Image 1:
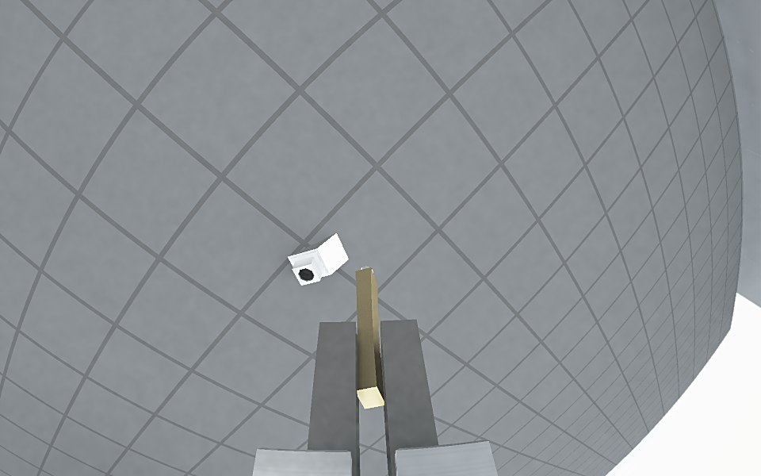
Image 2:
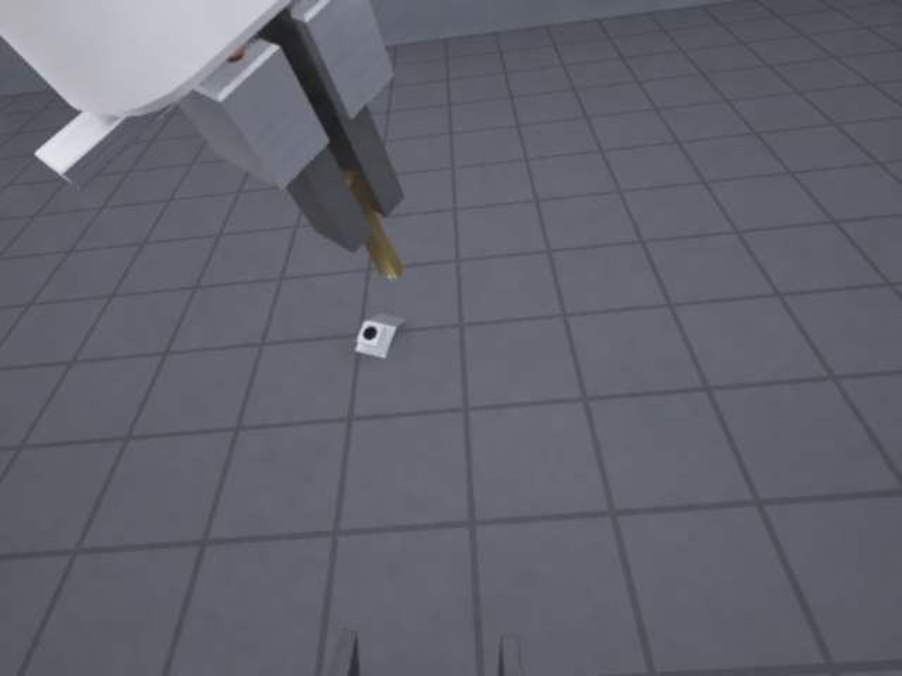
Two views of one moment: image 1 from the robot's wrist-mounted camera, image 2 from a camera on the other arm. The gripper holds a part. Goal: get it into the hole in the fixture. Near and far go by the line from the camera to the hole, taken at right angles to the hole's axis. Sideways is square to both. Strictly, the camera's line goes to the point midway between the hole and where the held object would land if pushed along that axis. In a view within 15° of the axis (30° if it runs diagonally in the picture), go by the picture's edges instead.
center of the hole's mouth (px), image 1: (306, 275)
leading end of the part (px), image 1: (366, 271)
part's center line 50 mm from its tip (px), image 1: (369, 356)
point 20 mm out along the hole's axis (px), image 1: (297, 303)
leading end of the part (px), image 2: (394, 276)
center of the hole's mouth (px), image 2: (370, 333)
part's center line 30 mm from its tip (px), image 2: (374, 238)
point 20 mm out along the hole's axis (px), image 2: (353, 315)
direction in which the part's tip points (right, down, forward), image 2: [0.20, 0.44, 0.87]
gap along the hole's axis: 3.9 mm
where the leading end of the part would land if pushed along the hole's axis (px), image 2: (397, 280)
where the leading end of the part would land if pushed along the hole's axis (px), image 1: (366, 266)

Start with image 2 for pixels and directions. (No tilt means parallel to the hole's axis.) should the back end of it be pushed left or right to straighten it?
left

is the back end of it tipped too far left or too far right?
right

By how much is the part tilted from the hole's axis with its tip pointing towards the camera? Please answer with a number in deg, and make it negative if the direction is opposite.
2

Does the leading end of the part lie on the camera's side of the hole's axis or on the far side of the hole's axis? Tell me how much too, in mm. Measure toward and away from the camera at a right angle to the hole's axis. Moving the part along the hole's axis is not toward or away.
far side, 13.4 mm

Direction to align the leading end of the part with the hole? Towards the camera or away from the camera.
towards
